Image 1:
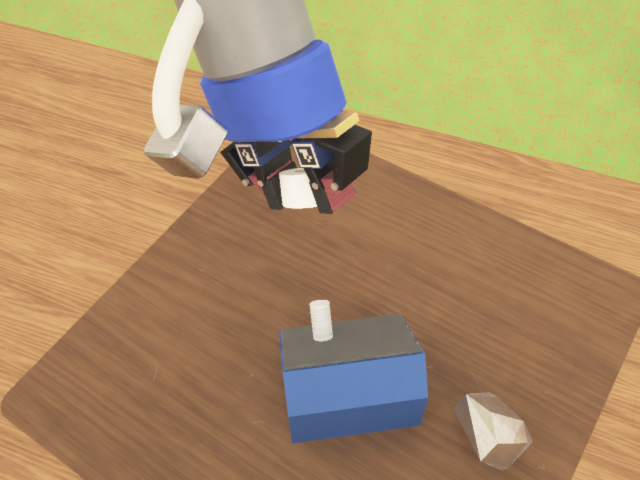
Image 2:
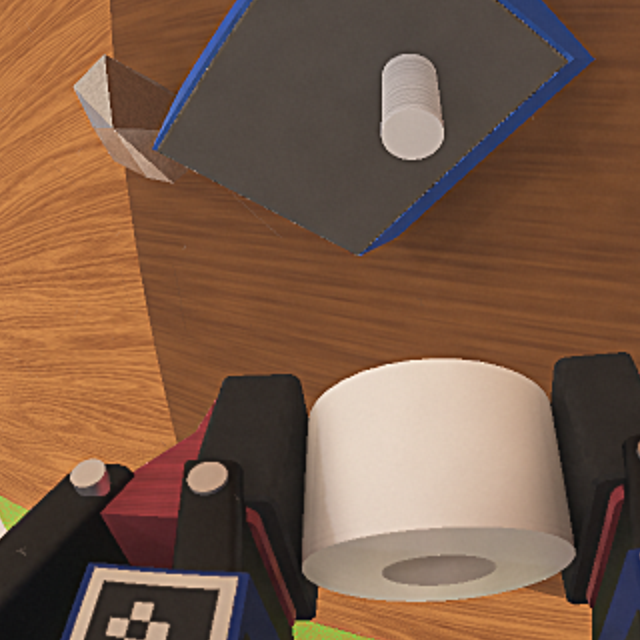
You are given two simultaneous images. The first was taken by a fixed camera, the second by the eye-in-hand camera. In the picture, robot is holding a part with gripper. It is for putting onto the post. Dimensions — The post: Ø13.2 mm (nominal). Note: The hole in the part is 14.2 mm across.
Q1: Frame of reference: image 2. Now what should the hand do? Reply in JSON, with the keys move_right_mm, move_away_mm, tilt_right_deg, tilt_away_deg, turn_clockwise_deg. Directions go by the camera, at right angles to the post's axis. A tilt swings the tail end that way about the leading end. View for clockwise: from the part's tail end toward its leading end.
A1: {"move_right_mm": 0.0, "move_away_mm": 0.0, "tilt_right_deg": 0, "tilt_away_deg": 0, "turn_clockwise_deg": 0}
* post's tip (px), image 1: (319, 303)
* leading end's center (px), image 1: (308, 202)
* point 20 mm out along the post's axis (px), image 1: (316, 274)
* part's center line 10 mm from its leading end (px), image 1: (307, 187)
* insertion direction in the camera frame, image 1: [0.10, 0.97, 0.24]
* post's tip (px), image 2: (412, 135)
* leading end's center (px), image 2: (430, 426)
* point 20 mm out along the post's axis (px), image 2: (416, 196)
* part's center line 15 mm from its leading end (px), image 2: (436, 527)
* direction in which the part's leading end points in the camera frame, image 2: [-0.04, -0.74, 0.67]
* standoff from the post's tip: 68.3 mm
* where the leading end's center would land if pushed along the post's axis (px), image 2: (412, 135)
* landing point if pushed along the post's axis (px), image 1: (319, 303)
